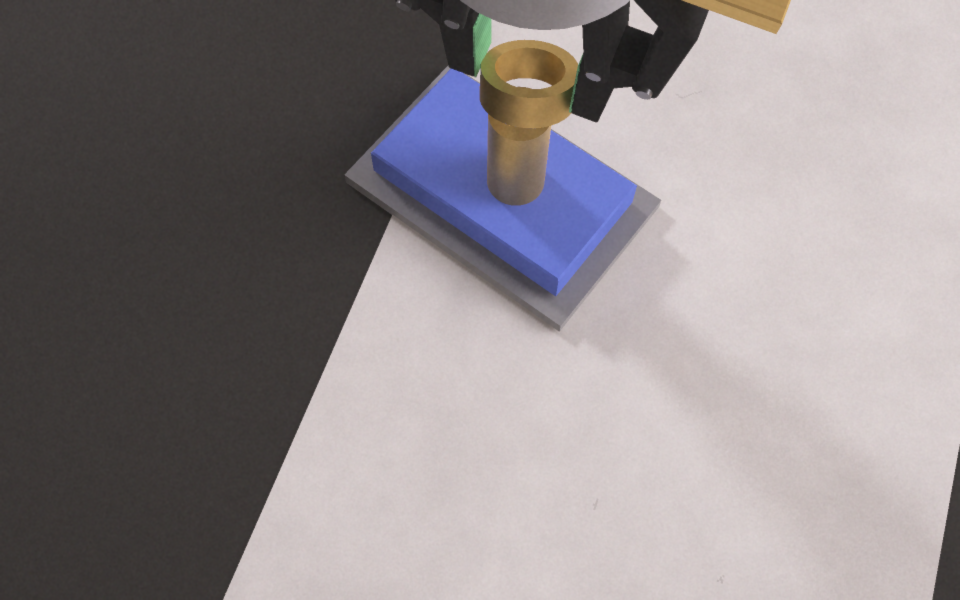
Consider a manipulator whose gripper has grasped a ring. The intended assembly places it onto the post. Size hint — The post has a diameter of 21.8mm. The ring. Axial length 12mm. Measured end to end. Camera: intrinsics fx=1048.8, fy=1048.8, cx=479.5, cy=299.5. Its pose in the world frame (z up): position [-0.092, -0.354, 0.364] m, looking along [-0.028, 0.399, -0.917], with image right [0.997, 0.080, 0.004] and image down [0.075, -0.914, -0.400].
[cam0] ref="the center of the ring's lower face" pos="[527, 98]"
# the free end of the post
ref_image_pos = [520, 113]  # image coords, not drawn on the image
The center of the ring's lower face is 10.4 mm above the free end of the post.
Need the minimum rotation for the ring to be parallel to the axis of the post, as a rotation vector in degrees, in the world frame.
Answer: [19, 0, 0]

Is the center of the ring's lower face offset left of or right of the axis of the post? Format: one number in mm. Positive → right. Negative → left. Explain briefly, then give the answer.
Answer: Bottom at [527, 98], post at [520, 113]
Gap along the axis ≈ 10.4 mm
Pushed straight on, it lands at [526, 116]
Its miss has a component of 6.1 px right
Scale that way ≈ 2.97 px/mm
Offset = 6.1 / 2.97 = 2.1 mm
Answer: 2.1

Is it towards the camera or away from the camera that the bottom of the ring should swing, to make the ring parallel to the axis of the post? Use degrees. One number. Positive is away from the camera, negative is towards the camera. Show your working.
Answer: If it were straight, the ring would be seen about 35° from end-on
It's seen about 54° from end-on
Its upper end leans 54 - 35 = 19° away from the camera, so its bottom points towards the camera
Answer: 19

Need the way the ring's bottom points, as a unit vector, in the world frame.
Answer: [-0.01, -0.33, -0.94]
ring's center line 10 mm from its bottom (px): [529, 73]
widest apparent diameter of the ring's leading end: 96 px
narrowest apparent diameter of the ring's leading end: 58 px
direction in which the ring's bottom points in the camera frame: [-0.04, 0.68, 0.74]
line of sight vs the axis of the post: 34 deg
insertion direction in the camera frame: [0.00, 0.40, 0.92]
